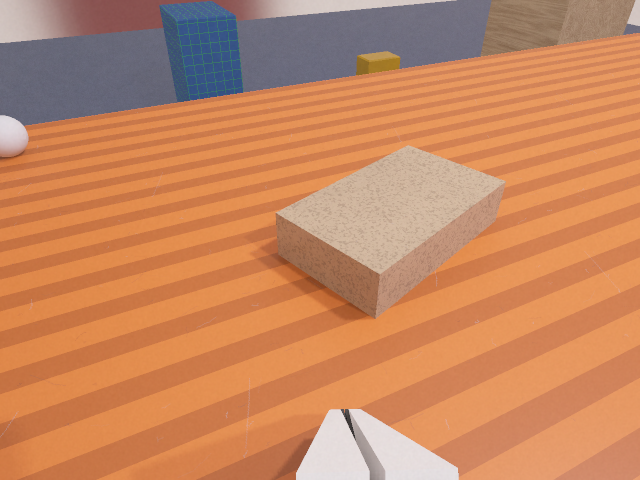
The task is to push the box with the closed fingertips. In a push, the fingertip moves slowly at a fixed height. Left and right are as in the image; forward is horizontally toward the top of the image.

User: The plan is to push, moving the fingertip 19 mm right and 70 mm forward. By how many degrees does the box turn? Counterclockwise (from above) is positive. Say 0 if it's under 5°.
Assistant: 0

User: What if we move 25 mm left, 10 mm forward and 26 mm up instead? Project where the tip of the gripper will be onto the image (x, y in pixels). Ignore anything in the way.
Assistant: (257, 338)

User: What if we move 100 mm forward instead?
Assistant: (335, 231)

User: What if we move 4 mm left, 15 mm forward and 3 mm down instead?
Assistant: (330, 386)
